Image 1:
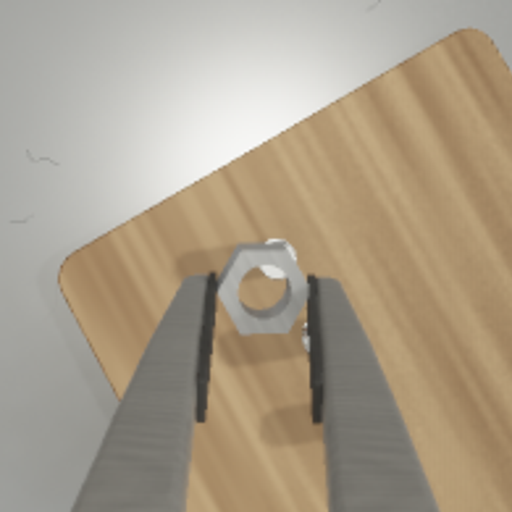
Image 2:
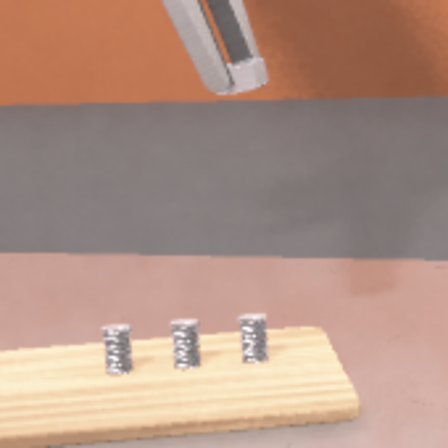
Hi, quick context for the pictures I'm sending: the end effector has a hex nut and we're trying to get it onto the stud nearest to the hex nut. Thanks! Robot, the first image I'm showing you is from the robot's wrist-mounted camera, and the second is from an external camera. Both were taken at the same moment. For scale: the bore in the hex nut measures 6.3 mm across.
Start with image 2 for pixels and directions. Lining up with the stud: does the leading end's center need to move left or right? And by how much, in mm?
1.2 mm left
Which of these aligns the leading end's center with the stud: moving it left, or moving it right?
left
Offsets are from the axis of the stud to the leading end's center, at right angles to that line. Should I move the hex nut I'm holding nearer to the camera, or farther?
I should move it nearer.
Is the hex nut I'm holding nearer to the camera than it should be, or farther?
It's farther than it should be.
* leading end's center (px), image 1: [260, 283]
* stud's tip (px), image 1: [277, 260]
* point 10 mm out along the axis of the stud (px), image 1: [278, 264]
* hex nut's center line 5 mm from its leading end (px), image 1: [264, 291]
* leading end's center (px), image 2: [242, 88]
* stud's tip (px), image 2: [252, 315]
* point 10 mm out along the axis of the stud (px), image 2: [249, 268]
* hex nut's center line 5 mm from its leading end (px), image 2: [237, 65]
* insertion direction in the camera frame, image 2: [0.05, 0.98, 0.19]
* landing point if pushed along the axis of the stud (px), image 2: [257, 313]
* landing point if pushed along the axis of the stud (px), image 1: [261, 260]
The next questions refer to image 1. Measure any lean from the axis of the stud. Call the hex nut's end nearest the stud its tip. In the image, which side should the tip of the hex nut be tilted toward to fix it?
Right
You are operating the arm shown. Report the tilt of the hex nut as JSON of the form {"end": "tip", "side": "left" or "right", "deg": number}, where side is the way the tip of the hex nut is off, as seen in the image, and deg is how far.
{"end": "tip", "side": "left", "deg": 6}
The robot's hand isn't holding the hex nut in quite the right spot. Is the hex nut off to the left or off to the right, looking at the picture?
It's off to the left.
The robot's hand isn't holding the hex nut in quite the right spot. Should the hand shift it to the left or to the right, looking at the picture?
It should shift it to the right.
